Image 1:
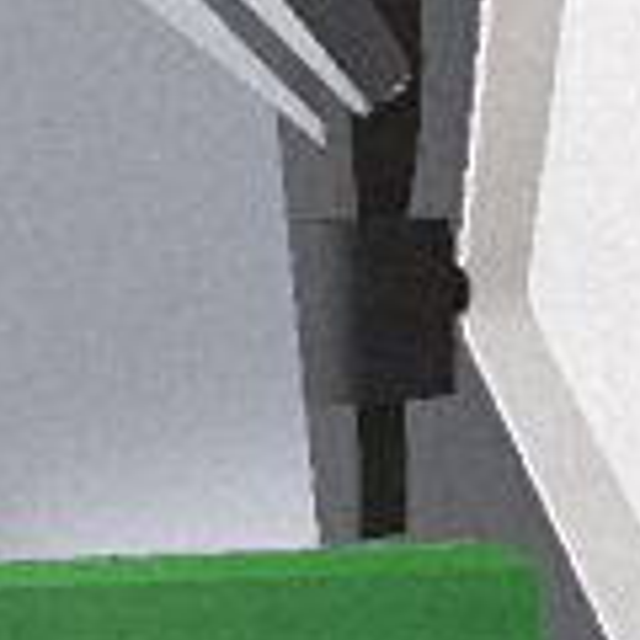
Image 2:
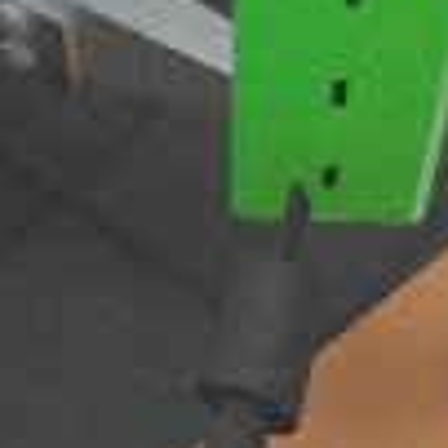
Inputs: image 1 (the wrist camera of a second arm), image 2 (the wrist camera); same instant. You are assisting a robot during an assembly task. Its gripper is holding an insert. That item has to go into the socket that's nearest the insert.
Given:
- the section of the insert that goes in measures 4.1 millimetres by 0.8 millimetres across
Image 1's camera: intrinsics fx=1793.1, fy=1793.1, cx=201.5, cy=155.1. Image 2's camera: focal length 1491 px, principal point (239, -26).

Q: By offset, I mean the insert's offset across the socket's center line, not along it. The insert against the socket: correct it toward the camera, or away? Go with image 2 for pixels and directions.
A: toward the camera

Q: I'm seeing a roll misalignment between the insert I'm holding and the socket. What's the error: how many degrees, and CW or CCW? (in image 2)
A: 23.8° CCW

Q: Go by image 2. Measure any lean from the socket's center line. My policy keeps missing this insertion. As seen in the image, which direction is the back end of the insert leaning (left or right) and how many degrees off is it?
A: Left, 12.3 degrees

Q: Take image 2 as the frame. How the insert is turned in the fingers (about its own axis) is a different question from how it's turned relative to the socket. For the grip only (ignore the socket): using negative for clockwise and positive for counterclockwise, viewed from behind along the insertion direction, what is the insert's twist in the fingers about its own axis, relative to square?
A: 23.7°

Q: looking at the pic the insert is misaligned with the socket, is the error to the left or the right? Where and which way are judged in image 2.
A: to the left
